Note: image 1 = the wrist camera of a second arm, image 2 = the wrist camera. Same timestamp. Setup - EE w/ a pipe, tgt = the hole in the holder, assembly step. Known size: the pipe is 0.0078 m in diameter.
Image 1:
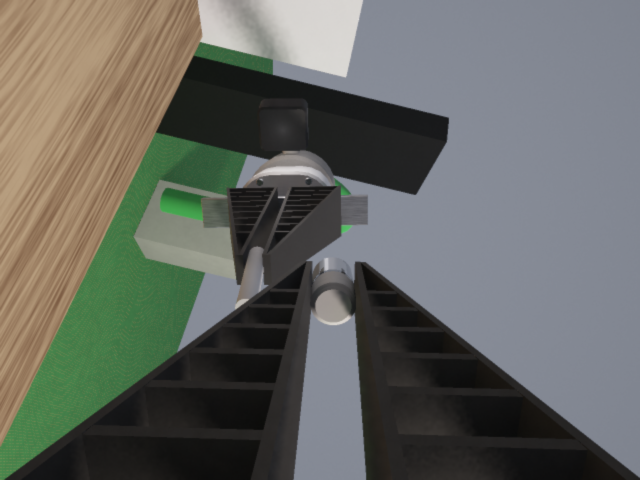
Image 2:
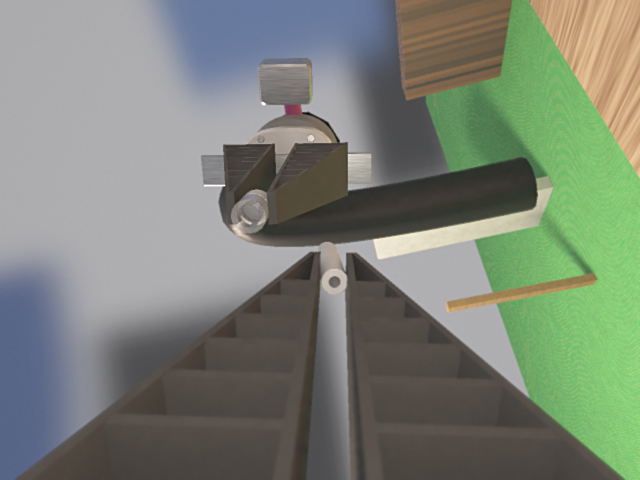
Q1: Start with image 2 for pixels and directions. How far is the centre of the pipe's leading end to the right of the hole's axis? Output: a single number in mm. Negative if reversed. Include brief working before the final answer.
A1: Tip at [327, 251], hole at [248, 216]
Gap along the axis ≈ 3.1 mm
Pushed straight in, it lands at [327, 249]
Its miss has a component of 85.1 px to the right
Scale that way ≈ 2.53 px/mm
Offset = 85.1 / 2.53 = 33.6 mm
=> 33.6

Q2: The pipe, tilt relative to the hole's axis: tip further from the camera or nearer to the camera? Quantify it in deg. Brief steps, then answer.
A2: Tip at [327, 251]
30 mm back along its center line: [331, 269]
If it were straight, that would be at [326, 279]
The difference has a component of 10.9 px nearer to the camera
At about 2.89 px/mm, that's 10.9 / 2.89 = 3.8 mm
Its rear end leans asin(3.8 / 30) = 7° that way, so its tip points further from the camera
=> 7 degrees further

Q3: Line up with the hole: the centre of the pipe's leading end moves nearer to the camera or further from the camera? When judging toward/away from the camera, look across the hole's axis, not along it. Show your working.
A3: Image 2: tip at [327, 251], hole at [248, 216]
Image 1: tip at [246, 308], hole at [332, 276]
Let g be the gap along the axis, d the offset away from image 2's camera, and s the offset to the right in image 2
s ≈ 33.6 mm
In image 2 it looks -7.7 mm out along the axis: 0.29 g + 0.9 d - 0.32 s = -7.7
In image 1 it looks -10.6 mm out along the axis: 0.36 g - 0.89 d - 0.29 s = -10.6
Solving: g = 3.3 mm, d = 2.3 mm
=> Nearer

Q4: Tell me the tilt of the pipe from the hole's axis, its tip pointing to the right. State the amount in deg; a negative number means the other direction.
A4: -1
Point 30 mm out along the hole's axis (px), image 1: [331, 249]
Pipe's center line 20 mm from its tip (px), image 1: [251, 281]
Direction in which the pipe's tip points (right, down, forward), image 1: [0.04, 0.39, -0.92]
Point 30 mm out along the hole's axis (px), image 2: [232, 237]
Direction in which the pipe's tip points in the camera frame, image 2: [-0.03, -0.16, 0.99]
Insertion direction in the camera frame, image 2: [0.02, -0.27, 0.96]
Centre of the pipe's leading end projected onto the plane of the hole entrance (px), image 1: [244, 312]
